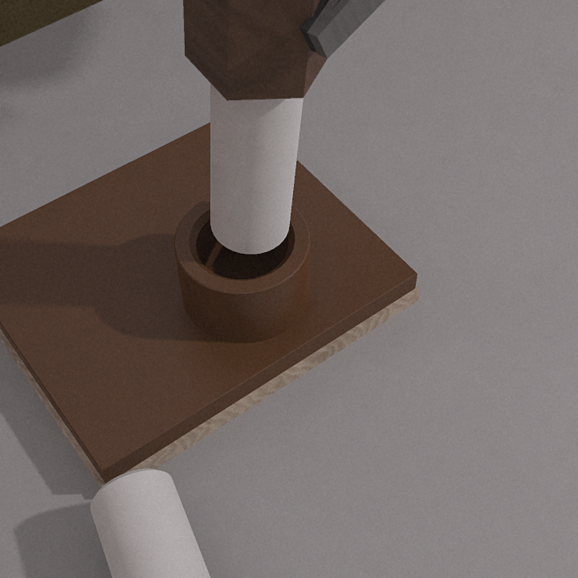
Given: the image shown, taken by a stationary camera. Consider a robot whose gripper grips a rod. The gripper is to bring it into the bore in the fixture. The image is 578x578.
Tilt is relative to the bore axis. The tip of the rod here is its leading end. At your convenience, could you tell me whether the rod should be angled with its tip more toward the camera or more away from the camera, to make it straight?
Toward
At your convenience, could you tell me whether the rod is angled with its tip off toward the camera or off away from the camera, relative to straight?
Away
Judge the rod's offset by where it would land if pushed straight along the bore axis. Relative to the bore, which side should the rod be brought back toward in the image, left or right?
Left
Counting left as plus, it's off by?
-2.7 mm
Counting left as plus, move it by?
2.7 mm
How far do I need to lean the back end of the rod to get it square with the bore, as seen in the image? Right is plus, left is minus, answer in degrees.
-4°
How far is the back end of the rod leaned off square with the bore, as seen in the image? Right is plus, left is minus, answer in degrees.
4°
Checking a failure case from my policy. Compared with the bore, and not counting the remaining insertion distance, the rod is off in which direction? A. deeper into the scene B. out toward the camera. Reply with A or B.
A
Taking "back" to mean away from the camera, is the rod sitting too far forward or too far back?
too far back
